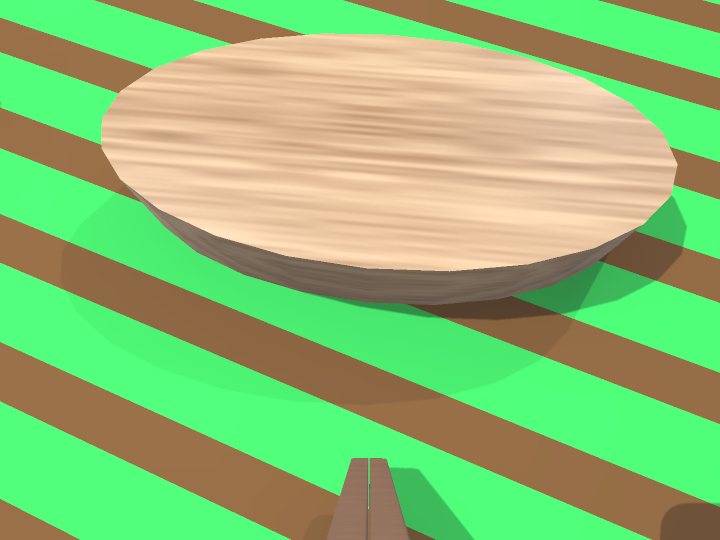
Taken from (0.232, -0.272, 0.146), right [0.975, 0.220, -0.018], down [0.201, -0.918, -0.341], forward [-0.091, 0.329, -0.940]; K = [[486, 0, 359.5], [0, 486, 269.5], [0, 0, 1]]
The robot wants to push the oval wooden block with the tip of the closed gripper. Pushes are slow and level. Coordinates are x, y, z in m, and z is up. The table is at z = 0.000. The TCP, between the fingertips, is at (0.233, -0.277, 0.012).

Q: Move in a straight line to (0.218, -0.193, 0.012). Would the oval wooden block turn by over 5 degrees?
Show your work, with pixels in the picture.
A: The push goes from (369, 468) to (379, 174).
In the picture, it goes mostly up.
The center of mass is at (379, 170). Projected to the push's height, it's at (379, 175).
The push's line passes through the center of mass.
Pushing up, through the center of mass, slides it with almost no turn.
Answer: No
